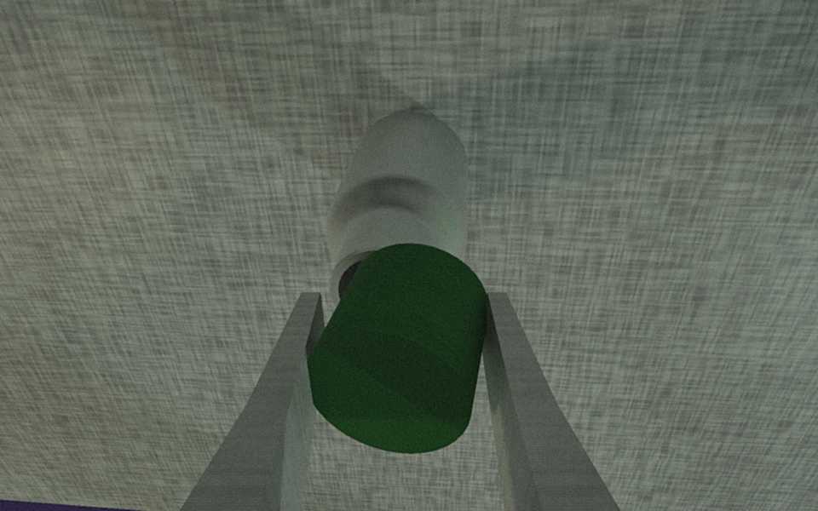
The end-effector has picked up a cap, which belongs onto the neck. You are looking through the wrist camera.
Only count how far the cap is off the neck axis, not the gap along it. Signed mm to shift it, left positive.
9.2 mm
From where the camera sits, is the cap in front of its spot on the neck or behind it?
in front
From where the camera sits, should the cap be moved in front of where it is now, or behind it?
behind
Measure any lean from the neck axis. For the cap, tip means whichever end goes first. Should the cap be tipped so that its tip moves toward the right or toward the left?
Its tip should move toward the left.
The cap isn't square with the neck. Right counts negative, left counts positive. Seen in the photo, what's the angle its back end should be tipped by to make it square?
-8°
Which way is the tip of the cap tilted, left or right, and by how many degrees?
Right, 8 degrees
